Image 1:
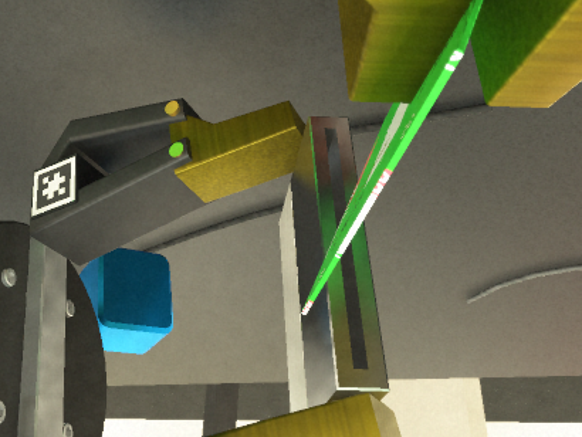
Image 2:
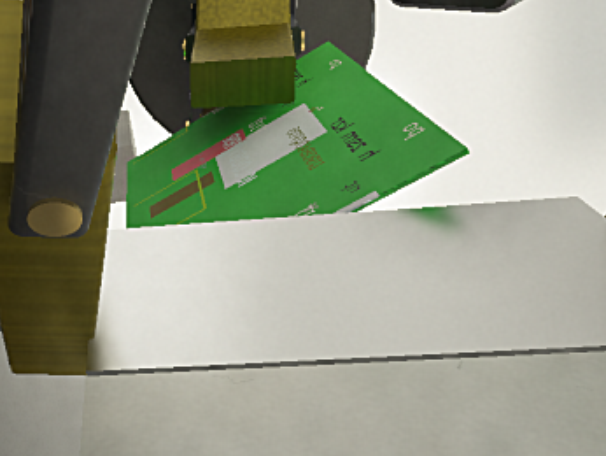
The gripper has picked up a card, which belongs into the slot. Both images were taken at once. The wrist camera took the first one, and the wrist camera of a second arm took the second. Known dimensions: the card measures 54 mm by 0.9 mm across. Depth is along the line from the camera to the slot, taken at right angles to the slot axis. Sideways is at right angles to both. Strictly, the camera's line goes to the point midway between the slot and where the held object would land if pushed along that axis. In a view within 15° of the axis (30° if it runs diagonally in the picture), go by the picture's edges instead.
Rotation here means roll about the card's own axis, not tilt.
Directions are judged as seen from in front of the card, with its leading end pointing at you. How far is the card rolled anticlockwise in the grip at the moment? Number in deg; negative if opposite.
27.5
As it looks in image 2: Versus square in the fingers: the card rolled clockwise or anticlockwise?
Anticlockwise
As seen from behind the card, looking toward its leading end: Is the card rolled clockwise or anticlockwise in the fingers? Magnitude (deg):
27.5° clockwise
